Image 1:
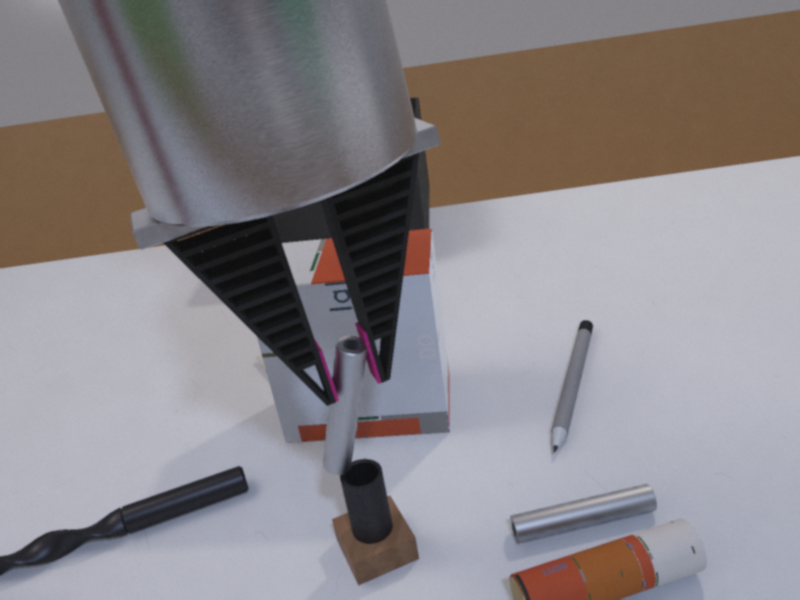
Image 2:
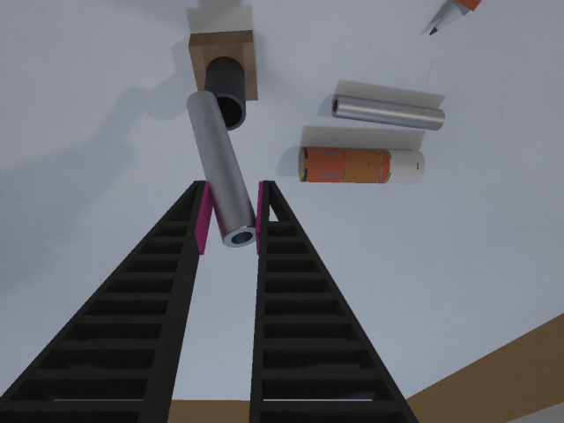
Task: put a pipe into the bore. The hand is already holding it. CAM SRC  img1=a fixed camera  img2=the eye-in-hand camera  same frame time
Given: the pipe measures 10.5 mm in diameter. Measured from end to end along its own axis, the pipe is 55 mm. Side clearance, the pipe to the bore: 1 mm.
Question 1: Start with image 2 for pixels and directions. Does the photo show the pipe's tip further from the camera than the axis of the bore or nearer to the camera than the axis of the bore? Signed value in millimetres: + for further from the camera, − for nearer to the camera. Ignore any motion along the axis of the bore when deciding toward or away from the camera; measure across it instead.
-4.5
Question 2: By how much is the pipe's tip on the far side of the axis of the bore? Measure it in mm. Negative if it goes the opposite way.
-4.5
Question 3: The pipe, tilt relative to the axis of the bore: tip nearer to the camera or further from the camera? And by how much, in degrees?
7° nearer
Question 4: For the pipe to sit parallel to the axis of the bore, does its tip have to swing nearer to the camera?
No
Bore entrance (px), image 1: (361, 473)
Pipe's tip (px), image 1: (337, 464)
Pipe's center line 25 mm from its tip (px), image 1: (343, 413)
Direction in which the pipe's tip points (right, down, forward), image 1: [-0.13, 0.83, 0.54]
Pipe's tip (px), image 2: (201, 103)
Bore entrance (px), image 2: (224, 113)
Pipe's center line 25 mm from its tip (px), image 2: (217, 156)
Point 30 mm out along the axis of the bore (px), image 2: (222, 168)
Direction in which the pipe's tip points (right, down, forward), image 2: [-0.31, -0.80, 0.51]
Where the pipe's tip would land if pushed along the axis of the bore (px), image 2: (202, 99)
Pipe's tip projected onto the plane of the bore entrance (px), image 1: (338, 470)
